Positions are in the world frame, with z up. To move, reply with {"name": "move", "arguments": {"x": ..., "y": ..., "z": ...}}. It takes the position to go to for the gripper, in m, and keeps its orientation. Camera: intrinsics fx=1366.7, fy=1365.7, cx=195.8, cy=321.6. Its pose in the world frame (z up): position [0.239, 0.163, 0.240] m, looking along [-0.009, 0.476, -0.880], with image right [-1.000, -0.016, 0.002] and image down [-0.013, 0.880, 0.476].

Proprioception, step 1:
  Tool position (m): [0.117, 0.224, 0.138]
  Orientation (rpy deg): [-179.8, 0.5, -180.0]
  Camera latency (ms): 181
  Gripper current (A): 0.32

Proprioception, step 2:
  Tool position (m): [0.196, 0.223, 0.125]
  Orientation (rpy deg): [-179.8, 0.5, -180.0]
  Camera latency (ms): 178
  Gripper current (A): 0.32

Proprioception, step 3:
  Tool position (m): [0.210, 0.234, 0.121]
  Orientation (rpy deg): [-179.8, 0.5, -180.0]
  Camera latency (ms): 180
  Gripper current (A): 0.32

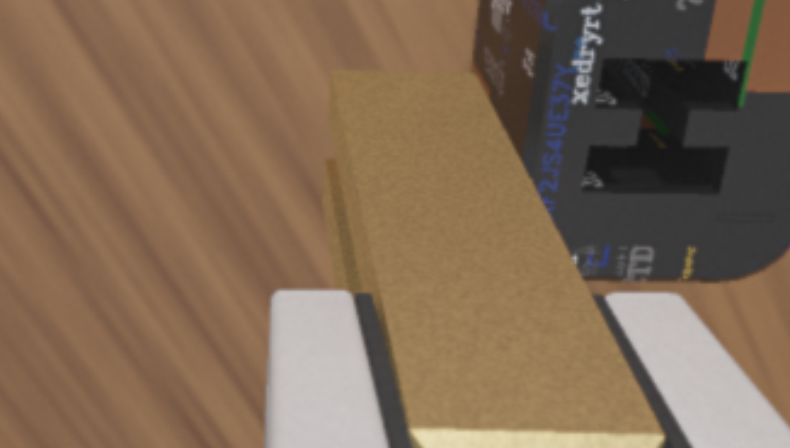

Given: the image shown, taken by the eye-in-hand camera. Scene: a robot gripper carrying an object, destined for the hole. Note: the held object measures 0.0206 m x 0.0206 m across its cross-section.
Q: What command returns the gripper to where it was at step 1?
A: {"name": "move", "arguments": {"x": 0.117, "y": 0.224, "z": 0.138}}
